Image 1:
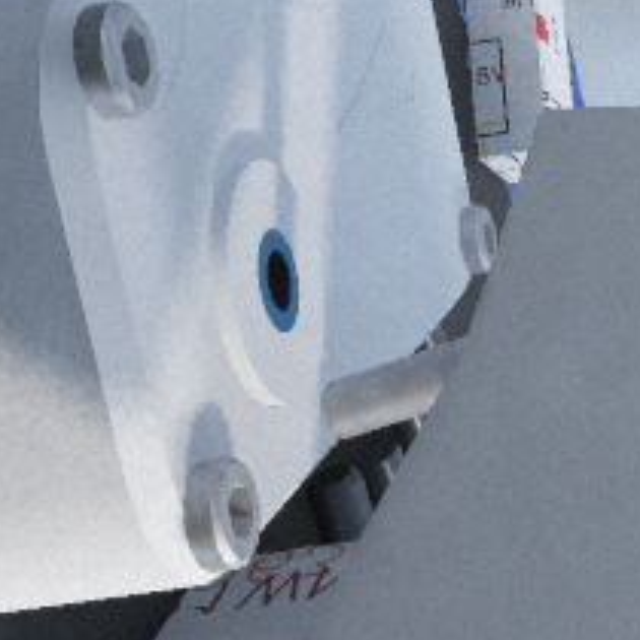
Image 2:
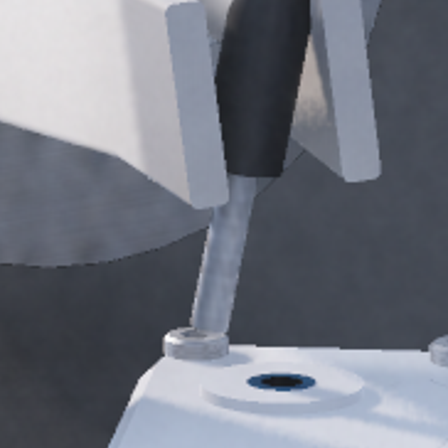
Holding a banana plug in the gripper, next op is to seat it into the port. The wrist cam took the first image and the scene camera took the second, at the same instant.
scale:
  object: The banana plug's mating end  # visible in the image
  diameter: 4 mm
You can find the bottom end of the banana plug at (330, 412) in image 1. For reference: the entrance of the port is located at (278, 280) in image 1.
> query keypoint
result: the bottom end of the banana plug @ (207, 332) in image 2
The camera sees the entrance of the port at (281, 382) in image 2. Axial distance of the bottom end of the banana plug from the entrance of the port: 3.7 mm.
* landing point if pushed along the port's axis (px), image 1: (276, 420)
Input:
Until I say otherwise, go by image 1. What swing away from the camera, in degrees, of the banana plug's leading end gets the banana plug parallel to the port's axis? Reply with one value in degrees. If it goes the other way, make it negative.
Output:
-5
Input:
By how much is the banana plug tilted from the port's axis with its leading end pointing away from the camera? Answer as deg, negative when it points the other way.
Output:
5
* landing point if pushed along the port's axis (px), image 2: (207, 366)
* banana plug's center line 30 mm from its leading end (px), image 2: (262, 54)
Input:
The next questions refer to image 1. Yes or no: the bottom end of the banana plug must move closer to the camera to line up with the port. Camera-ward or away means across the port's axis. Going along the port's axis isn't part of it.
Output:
no
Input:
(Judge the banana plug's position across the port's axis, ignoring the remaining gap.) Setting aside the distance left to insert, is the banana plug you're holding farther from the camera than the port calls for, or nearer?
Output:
Nearer
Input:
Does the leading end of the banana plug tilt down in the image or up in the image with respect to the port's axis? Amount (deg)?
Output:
down, 10 deg
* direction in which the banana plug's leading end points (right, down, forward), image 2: [-0.21, 0.95, 0.22]
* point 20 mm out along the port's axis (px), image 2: (283, 193)
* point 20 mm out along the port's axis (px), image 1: (560, 239)
